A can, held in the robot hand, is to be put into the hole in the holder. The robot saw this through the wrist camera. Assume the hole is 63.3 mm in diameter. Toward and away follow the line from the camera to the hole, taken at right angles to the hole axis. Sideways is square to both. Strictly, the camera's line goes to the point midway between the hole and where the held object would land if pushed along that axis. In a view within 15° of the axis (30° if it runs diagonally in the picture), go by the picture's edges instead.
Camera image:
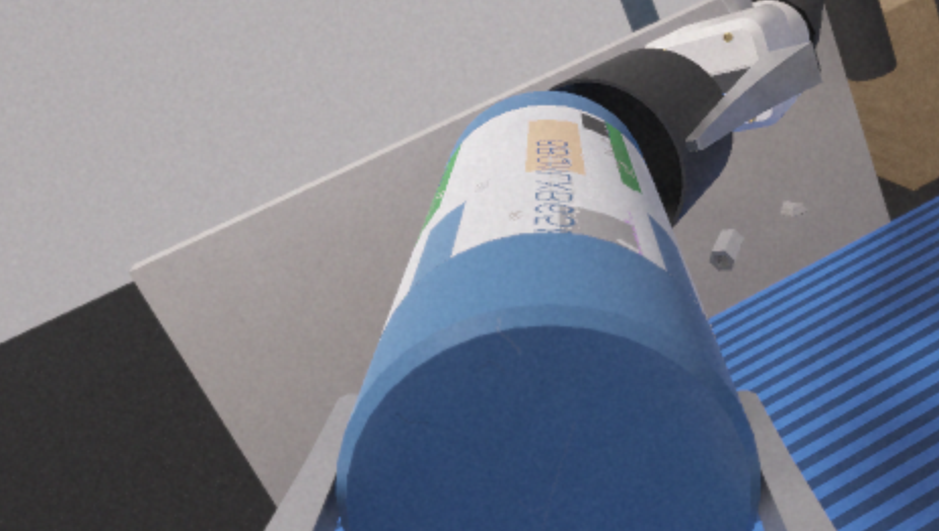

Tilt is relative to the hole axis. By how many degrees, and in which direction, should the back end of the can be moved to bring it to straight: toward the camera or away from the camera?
23.7°, away from the camera
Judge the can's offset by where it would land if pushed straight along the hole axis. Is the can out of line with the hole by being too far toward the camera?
Yes
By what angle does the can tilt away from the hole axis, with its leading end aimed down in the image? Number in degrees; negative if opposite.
-17.4
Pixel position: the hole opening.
(595, 169)
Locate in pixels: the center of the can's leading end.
(546, 186)
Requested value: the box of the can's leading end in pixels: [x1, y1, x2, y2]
[452, 96, 639, 272]
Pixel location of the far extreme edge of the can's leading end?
(481, 248)
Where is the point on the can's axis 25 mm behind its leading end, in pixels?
(546, 218)
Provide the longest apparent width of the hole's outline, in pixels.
181 px
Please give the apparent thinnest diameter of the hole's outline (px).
152 px
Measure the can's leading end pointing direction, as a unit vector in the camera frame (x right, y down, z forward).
[-0.01, -0.25, 0.97]
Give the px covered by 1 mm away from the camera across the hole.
2.4
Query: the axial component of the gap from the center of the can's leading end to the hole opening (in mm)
36 mm
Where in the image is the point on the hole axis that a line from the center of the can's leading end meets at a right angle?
(546, 206)
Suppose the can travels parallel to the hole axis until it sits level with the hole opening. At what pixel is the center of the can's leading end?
(596, 152)
